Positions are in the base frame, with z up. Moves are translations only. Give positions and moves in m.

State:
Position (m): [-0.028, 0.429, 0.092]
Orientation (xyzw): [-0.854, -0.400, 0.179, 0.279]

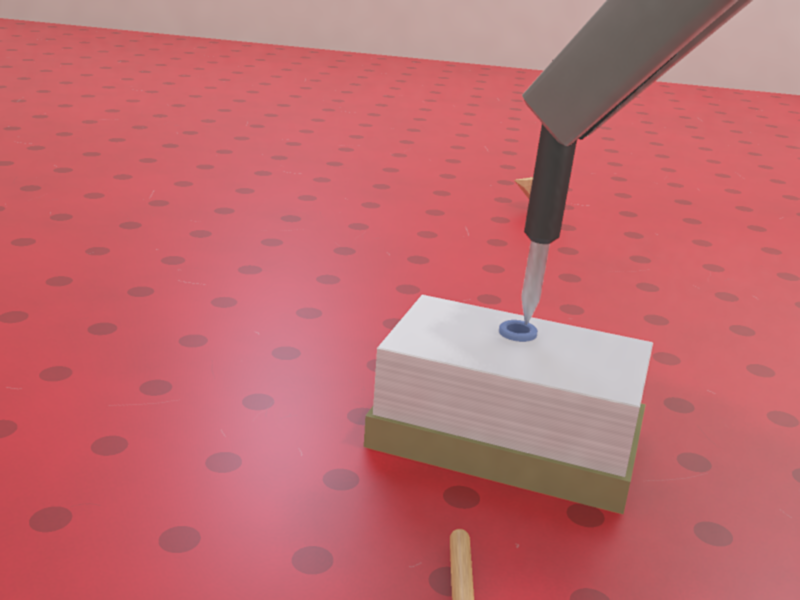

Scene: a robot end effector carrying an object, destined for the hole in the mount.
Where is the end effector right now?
[-0.028, 0.429, 0.092]

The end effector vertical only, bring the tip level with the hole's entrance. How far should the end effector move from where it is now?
[0.000, 0.000, -0.001]

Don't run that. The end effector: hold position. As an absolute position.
[-0.028, 0.429, 0.092]
